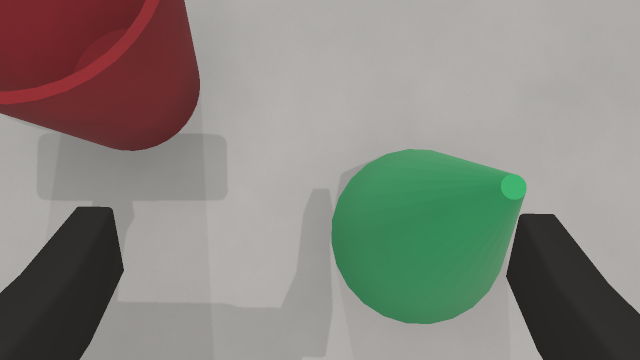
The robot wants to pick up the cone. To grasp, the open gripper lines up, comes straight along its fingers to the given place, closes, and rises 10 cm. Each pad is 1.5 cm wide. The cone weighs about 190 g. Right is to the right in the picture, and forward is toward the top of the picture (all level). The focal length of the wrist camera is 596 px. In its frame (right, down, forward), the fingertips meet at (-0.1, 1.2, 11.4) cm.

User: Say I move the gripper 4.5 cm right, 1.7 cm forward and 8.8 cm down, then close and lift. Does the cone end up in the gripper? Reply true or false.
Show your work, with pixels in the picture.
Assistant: Open fingertips: (337, 208) and (557, 212)
Their height above the table: 6.1 cm
Way in: clear.
The fingers overlap it by 3.4 cm from their tips.
Width at the pads: 4.4 cm
Once gripped, the pads press on it about 20° from head-on.
Weight: about 190 g
Center of mass: (434, 226)
The pads can hold that.
Answer: true
